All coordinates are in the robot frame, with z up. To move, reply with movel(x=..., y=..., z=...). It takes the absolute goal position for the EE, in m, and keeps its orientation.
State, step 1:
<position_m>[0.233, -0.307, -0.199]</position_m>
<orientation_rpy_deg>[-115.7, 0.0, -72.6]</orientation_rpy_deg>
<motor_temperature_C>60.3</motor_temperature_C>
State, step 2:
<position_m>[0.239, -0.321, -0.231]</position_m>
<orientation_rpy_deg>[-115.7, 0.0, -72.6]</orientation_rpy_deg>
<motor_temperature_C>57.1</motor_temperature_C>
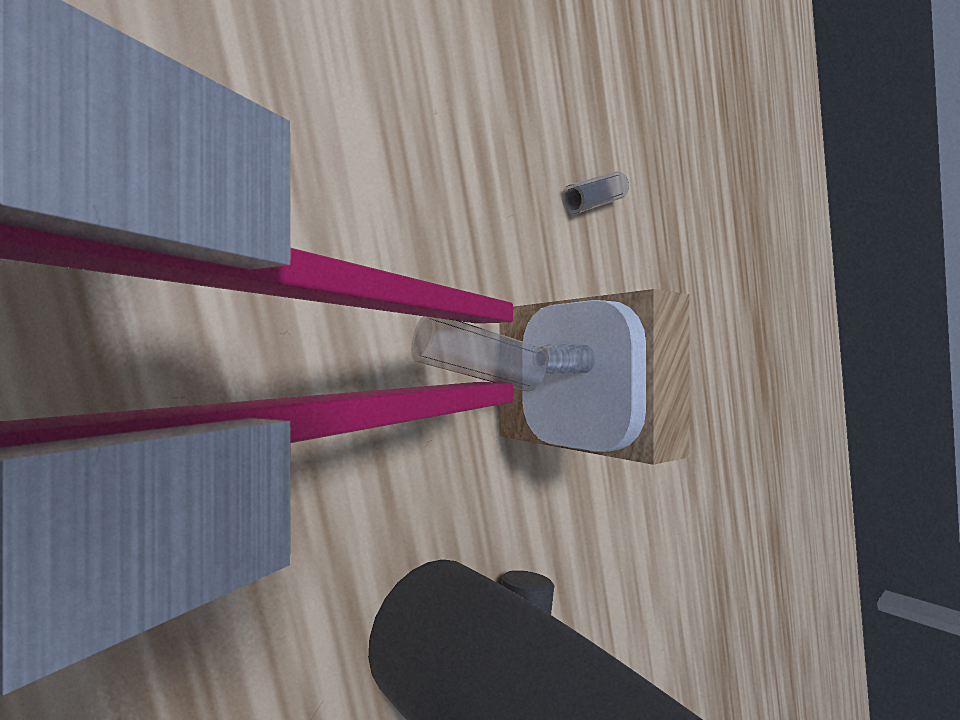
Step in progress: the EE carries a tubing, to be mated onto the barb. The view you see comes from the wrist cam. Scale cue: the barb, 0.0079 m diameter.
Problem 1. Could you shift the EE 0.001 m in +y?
movel(x=0.239, y=-0.320, z=-0.231)

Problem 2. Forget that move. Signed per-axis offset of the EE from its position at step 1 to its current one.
[0.006, -0.014, -0.032]

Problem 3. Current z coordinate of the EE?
-0.231 m
